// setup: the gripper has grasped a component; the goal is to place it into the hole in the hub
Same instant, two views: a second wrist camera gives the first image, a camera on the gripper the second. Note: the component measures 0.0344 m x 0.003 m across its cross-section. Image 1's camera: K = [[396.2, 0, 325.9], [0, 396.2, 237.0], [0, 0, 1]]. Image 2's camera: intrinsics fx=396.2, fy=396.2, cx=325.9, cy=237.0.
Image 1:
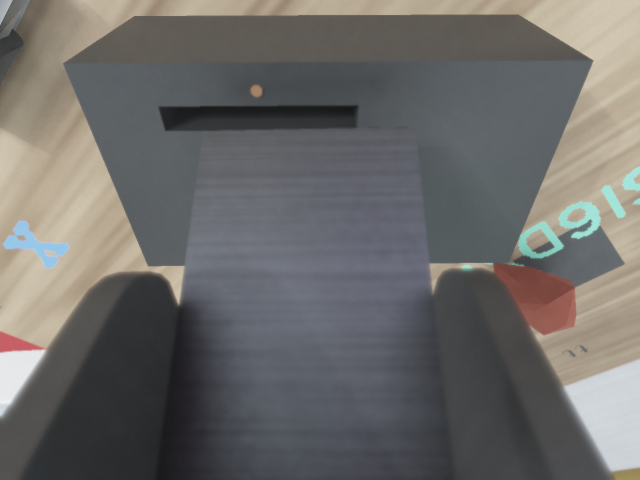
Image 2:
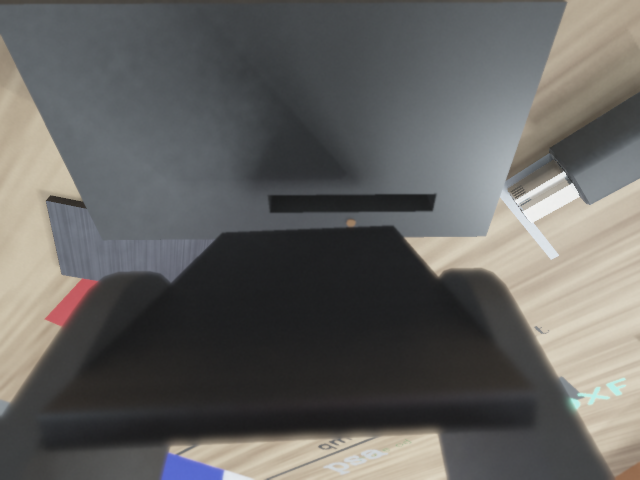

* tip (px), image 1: [309, 133]
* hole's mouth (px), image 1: [260, 118]
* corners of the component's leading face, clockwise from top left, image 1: [203, 130], [415, 126], [411, 137], [208, 140]
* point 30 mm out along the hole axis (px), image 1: [233, 219]
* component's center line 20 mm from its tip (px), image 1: [307, 246]
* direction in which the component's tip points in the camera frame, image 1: [0.00, -0.93, 0.38]
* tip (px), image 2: [308, 235]
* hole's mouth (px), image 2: [351, 203]
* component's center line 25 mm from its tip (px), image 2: [304, 277]
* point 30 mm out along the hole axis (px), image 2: [363, 313]
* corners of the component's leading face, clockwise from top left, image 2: [222, 232], [393, 225], [393, 239], [224, 246]
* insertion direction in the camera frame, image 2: [-0.01, -0.66, 0.75]
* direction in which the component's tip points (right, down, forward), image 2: [-0.02, -0.24, 0.97]
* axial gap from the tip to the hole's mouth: 9.0 mm
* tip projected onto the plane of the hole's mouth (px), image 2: [309, 208]
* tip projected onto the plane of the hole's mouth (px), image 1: [310, 111]
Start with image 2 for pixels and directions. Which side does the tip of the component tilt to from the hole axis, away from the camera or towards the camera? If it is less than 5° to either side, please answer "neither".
away
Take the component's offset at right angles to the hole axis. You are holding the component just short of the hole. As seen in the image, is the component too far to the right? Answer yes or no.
No
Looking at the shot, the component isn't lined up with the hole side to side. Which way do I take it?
Right
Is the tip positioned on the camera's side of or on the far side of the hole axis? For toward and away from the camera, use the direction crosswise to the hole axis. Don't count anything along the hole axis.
far side
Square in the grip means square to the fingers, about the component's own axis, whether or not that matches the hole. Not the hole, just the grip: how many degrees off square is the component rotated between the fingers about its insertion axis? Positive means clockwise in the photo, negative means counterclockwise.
-2°
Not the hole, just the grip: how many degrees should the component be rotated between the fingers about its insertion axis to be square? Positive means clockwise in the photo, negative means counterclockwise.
2°
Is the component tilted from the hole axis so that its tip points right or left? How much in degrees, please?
1° left
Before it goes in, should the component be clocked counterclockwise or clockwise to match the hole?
clockwise
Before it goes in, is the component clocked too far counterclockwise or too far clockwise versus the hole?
counterclockwise
